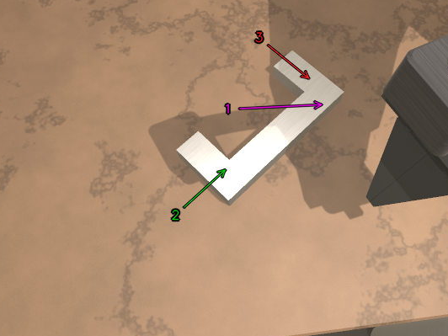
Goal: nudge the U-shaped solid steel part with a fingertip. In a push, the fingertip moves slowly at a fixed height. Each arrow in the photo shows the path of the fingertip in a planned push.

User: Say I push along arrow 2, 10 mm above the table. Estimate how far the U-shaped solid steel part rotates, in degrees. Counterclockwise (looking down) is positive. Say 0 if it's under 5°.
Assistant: 0
